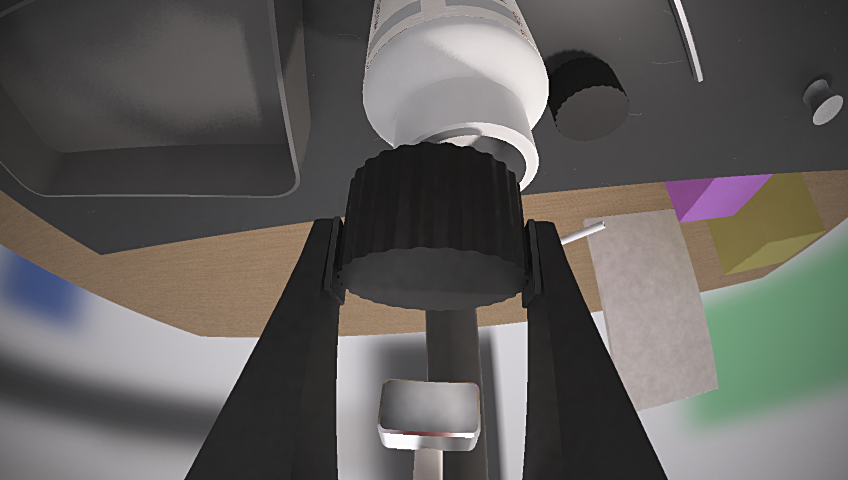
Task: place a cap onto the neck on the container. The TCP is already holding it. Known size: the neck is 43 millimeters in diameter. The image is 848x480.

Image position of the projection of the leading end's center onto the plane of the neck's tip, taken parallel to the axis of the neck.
[433, 175]
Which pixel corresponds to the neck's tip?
[467, 175]
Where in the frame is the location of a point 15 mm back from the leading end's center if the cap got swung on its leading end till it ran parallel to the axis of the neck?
[438, 246]
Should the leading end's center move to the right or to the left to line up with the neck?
right
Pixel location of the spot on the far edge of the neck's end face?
[467, 210]
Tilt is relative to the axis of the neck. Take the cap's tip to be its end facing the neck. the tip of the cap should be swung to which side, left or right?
left
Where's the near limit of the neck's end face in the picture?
[465, 127]
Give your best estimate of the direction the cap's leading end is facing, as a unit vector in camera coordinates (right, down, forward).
[0.02, -0.90, 0.44]
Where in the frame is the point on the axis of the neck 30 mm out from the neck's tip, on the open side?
[478, 272]
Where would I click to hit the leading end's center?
[434, 197]
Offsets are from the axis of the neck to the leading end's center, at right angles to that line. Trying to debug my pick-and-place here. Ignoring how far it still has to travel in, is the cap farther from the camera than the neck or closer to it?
Closer
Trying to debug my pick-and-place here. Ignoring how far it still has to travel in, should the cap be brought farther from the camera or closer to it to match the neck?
Farther
